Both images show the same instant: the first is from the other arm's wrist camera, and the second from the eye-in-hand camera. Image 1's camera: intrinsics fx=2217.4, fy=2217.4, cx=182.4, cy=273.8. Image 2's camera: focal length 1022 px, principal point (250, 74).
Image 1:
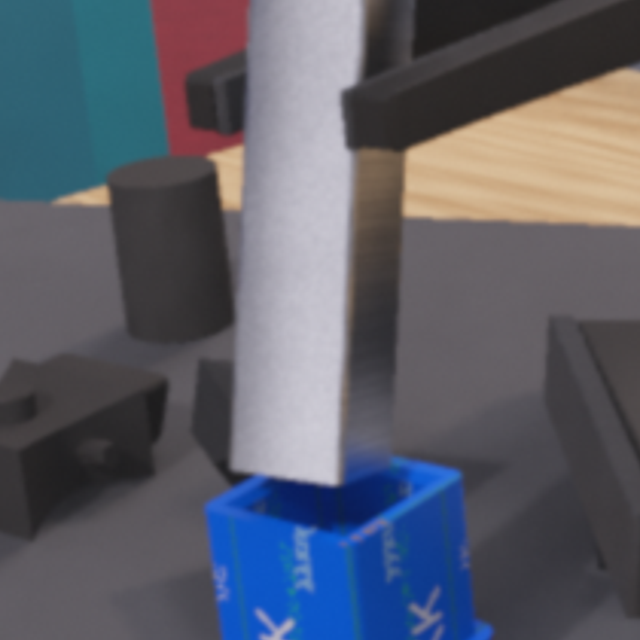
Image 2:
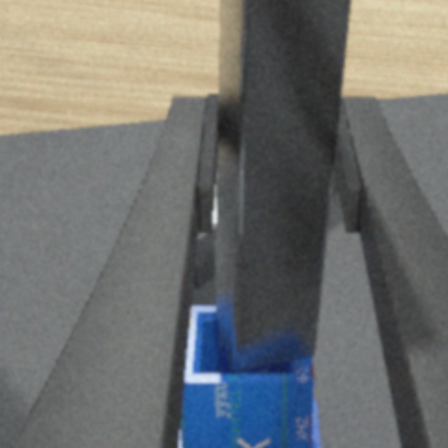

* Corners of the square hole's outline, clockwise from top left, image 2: (202, 315), (291, 315), (295, 370), (198, 370)
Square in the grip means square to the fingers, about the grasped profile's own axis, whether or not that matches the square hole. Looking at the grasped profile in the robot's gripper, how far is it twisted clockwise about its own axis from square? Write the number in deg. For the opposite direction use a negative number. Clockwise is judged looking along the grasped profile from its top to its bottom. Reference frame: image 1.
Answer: -13.6
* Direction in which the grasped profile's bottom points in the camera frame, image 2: [-0.03, 0.81, 0.58]
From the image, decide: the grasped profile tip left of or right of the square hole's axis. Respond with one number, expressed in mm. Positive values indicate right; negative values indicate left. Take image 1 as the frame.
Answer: -2.4
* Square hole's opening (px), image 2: (247, 341)
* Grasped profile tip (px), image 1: (310, 467)
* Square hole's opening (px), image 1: (333, 490)
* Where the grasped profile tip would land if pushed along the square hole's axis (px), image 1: (312, 486)
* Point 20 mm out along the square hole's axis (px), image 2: (246, 242)
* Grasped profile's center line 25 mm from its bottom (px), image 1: (320, 259)
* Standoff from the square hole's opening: 2.4 mm
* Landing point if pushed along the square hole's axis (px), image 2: (264, 341)
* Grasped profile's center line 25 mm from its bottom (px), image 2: (270, 227)
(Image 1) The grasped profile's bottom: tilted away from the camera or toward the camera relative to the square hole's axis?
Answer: Toward
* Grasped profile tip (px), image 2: (264, 330)
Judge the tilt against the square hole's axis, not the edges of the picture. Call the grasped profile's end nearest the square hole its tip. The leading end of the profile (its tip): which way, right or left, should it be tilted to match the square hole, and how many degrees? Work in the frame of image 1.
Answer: Right, 8.9°
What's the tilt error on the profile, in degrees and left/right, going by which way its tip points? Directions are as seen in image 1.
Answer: 8.9° left
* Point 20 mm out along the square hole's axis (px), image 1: (315, 333)
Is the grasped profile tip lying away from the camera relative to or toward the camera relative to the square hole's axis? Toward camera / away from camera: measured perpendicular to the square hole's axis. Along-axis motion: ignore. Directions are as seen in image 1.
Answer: Away
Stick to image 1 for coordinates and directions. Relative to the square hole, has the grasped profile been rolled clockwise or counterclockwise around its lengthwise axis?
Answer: Counterclockwise
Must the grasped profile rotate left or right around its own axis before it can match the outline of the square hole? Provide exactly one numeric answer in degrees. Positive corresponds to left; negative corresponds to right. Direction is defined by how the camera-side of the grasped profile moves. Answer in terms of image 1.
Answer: 13.8
